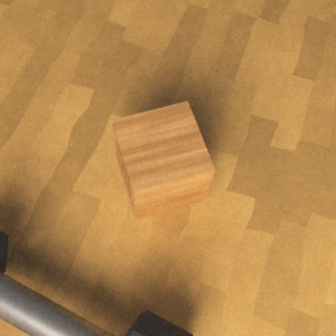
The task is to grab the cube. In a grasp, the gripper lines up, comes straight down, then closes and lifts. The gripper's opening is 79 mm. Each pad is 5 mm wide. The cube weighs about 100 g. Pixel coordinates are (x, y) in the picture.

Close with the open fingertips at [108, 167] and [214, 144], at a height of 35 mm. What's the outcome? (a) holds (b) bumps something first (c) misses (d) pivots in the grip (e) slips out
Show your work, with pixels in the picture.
Way in: clear.
The fingers overlap it by 21 mm from their tips.
Width at the pads: 55 mm
Once gripped, the pads press on it head-on.
Weight: about 100 g
Center of mass: [160, 162], 1 mm horizontally from the middle of where it's gripped
The pads can hold that.
Answer: a
